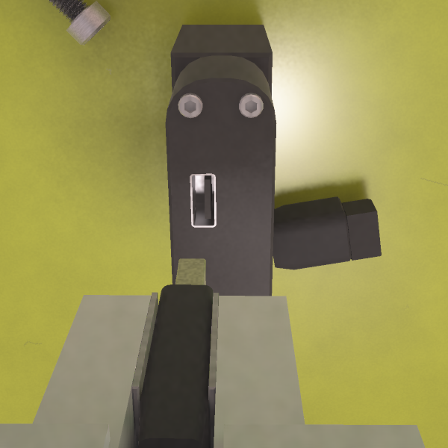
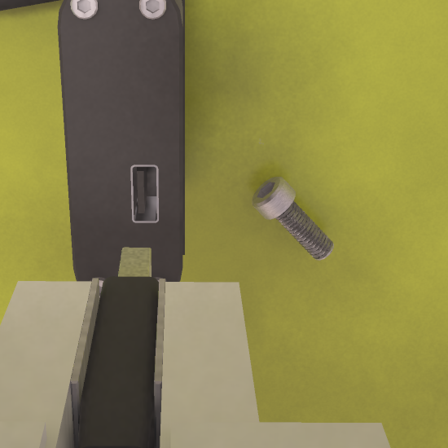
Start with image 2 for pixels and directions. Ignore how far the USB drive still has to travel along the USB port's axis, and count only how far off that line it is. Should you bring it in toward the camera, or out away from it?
Out away from it

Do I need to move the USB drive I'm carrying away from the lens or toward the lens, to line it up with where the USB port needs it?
I need to move it away from the lens.

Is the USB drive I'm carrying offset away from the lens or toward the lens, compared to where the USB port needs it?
It's offset toward the lens.
